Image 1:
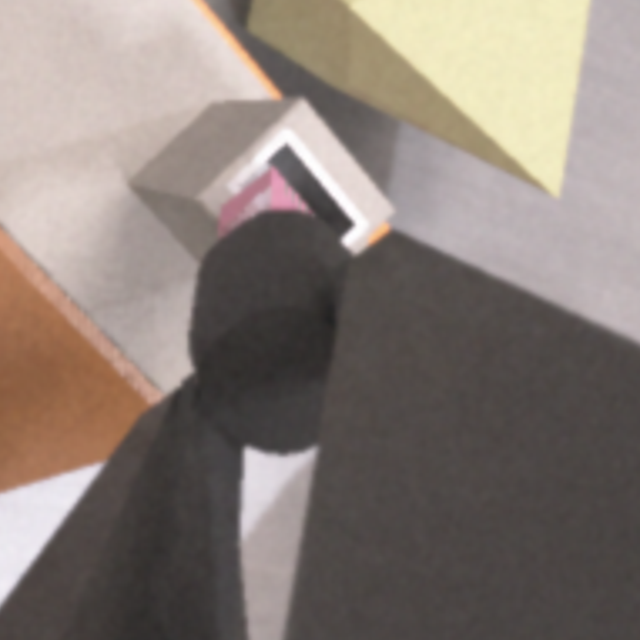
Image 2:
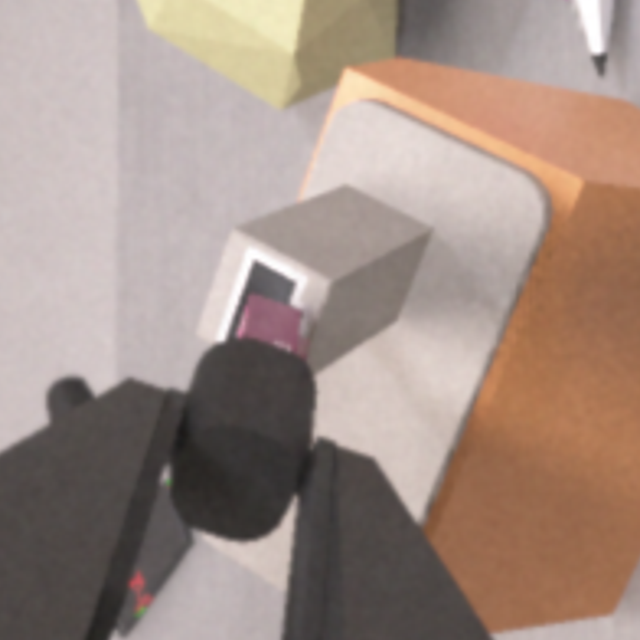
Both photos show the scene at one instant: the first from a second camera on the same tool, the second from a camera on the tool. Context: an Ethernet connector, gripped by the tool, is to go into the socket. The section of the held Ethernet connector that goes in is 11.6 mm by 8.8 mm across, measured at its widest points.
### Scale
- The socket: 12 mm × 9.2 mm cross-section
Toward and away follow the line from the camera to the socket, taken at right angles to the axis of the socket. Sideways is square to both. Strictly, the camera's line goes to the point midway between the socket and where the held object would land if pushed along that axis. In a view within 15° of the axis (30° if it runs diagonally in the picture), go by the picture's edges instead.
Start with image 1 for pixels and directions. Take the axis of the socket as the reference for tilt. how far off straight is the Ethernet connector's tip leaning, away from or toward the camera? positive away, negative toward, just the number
+14°
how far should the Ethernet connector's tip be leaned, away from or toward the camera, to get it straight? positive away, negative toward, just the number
-14°
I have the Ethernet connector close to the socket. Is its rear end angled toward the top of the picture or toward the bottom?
Bottom
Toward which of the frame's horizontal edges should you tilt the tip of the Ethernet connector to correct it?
Toward the bottom edge
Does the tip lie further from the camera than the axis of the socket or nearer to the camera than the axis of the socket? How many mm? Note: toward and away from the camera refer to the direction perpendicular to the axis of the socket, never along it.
3 mm nearer
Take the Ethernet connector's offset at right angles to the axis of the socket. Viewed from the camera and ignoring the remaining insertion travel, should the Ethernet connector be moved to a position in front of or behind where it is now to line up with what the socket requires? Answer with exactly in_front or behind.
behind
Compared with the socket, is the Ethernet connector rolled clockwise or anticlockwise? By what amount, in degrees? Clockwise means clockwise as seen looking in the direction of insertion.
0°
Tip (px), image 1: (283, 227)
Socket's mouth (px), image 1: (298, 205)
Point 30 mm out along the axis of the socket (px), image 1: (411, 226)
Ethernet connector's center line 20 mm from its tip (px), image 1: (282, 309)
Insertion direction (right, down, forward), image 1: [-0.31, -0.19, 0.93]
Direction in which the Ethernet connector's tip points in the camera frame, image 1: [0.00, -0.47, 0.88]
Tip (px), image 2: (262, 342)
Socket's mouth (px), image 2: (261, 309)
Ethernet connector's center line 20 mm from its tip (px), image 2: (246, 418)
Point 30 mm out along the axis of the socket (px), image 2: (131, 376)
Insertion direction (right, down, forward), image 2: [0.41, -0.11, 0.90]
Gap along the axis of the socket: 6 mm
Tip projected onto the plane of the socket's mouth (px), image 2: (283, 330)
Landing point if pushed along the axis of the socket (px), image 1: (266, 223)
